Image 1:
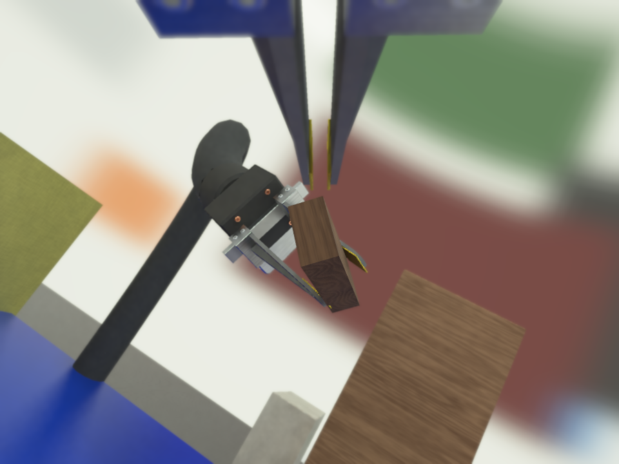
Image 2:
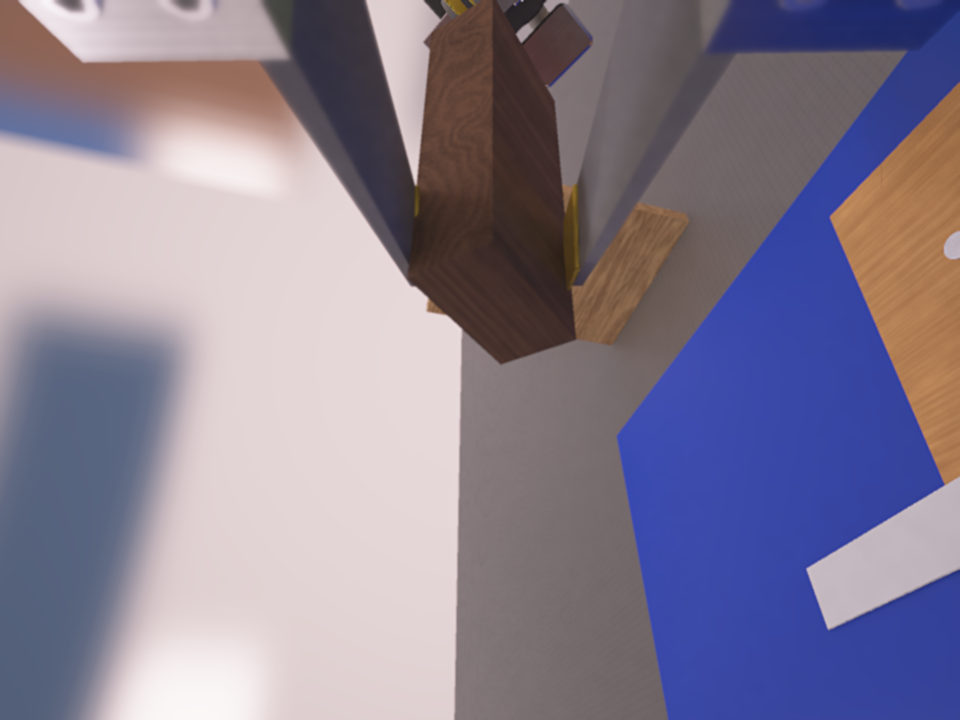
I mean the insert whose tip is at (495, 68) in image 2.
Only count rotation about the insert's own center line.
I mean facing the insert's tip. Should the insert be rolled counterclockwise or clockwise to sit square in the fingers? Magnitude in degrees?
31 deg counterclockwise
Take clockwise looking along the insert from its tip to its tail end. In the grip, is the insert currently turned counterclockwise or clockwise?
Clockwise
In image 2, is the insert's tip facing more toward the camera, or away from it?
Away
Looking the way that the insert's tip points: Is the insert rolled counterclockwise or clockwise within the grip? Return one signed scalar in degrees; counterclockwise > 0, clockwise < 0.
31
